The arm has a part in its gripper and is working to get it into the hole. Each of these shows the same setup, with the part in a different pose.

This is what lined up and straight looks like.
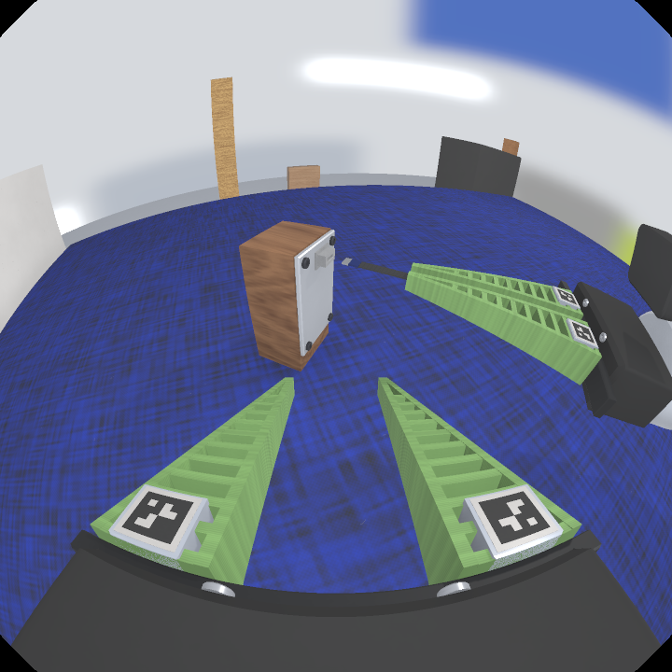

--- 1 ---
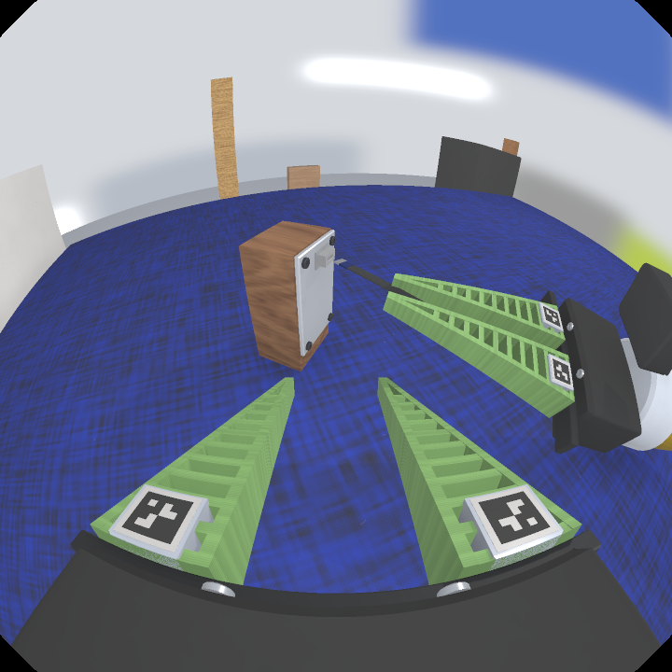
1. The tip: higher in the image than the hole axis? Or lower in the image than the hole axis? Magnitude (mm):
1 mm lower
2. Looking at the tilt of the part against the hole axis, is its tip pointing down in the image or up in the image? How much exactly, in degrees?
11 deg up
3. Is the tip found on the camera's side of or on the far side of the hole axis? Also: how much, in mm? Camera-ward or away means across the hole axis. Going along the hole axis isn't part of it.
3 mm to the far side
